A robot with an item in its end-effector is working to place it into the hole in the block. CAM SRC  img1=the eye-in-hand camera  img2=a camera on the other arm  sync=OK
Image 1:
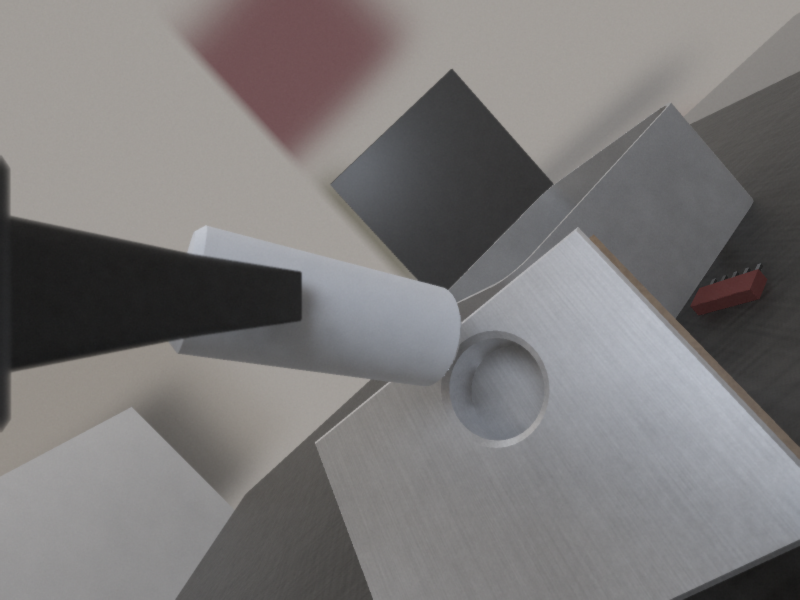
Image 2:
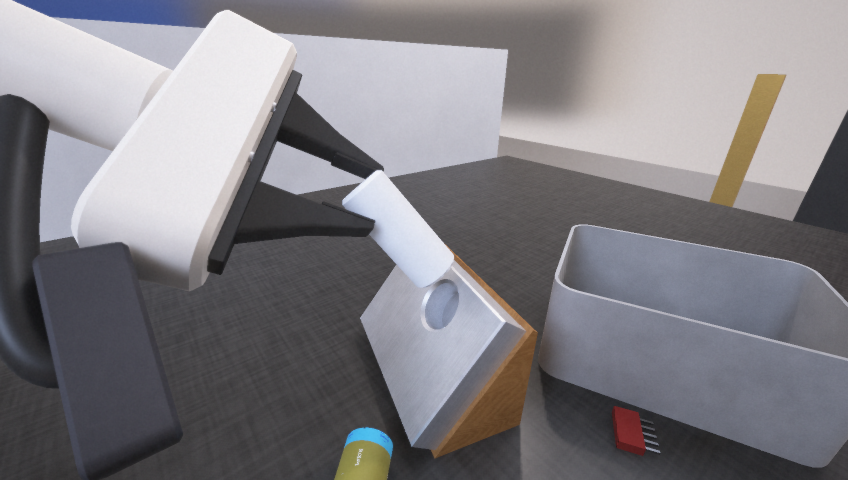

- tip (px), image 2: (436, 272)
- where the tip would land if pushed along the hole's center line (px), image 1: (458, 344)
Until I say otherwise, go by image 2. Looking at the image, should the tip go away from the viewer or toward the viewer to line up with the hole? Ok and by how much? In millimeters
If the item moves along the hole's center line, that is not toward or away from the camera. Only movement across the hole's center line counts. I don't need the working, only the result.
3 mm away
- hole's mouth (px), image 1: (491, 387)
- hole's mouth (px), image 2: (438, 304)
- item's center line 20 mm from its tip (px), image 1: (375, 325)
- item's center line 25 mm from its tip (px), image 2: (410, 242)
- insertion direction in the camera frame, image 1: [0.56, 0.22, 0.80]
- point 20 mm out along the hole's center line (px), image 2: (415, 294)
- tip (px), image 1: (434, 336)
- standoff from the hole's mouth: 15 mm
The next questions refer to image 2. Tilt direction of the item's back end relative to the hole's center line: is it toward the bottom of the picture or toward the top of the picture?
up
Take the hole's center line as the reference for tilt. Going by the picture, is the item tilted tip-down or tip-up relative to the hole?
tip-down
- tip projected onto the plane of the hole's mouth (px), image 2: (453, 281)
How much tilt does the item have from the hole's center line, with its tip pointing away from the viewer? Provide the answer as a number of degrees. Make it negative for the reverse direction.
-15
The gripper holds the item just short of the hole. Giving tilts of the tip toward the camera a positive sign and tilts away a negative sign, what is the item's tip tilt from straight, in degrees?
+15°
